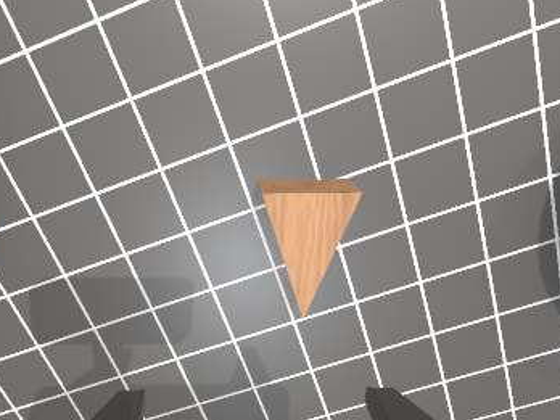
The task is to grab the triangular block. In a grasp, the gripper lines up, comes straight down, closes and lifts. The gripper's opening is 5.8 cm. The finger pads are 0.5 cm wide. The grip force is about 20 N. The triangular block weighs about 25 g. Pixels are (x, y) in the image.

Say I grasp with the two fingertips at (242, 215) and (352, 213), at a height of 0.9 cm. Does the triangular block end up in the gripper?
Yes.
